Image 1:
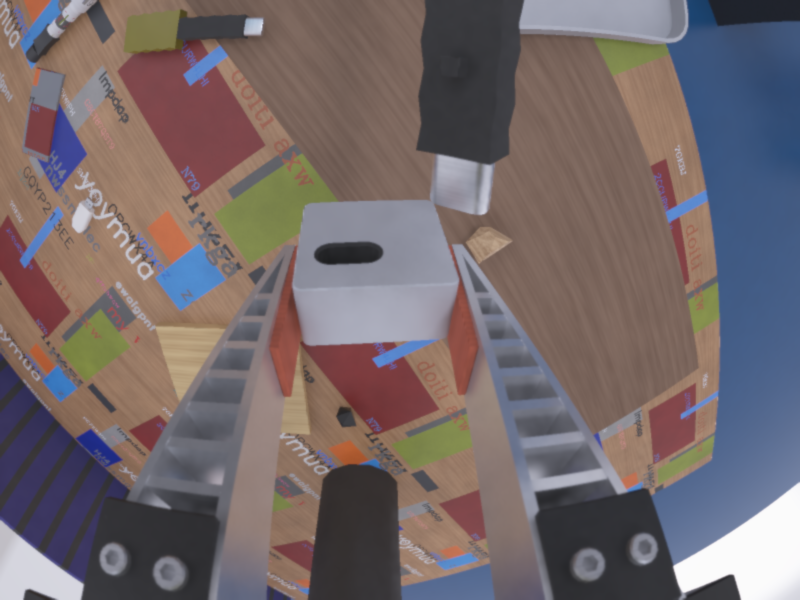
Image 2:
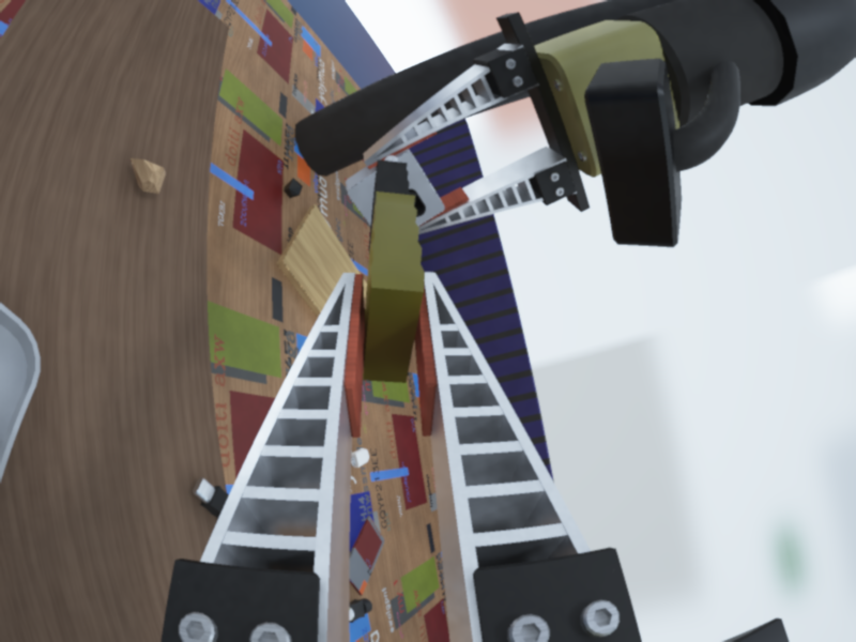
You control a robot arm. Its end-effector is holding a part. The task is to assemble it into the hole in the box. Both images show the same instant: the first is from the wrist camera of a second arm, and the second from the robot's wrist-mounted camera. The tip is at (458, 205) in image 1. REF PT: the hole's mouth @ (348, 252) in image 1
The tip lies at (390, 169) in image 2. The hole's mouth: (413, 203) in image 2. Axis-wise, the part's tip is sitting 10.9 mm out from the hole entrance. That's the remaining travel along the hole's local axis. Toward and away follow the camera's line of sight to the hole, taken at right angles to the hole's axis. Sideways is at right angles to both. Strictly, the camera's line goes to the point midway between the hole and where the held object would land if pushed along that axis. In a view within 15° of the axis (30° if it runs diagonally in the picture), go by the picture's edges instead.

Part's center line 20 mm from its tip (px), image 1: (468, 103)
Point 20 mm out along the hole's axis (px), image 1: (345, 163)
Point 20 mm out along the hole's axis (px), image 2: (422, 219)
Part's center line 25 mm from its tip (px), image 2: (389, 194)
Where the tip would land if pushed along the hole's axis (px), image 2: (386, 163)
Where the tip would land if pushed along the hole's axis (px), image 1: (452, 249)
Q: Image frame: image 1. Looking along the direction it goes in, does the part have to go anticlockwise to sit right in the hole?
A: Yes
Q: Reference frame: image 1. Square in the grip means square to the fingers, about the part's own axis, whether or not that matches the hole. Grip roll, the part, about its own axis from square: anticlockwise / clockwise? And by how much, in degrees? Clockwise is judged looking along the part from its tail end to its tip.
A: 6° clockwise
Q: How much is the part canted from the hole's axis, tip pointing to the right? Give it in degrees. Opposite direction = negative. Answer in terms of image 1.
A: 1
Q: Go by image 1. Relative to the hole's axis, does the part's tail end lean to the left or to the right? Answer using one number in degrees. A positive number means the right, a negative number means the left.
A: -1
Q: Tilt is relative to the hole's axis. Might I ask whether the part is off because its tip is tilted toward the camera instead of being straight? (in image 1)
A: Yes
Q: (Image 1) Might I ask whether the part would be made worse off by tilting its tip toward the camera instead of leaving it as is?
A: Yes
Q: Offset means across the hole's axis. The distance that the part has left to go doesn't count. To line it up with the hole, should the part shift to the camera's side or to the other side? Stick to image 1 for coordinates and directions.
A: the camera's side
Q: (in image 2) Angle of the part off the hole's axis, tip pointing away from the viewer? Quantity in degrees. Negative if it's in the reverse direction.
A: -1
